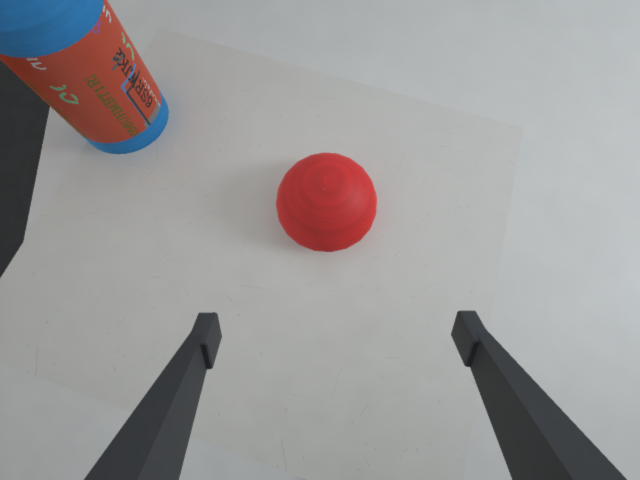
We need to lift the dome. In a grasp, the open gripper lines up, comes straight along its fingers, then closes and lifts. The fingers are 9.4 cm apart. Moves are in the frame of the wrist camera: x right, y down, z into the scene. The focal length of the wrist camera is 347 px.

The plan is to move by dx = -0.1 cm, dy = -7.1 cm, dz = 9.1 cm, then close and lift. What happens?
It slips out of the fingers as they lift.
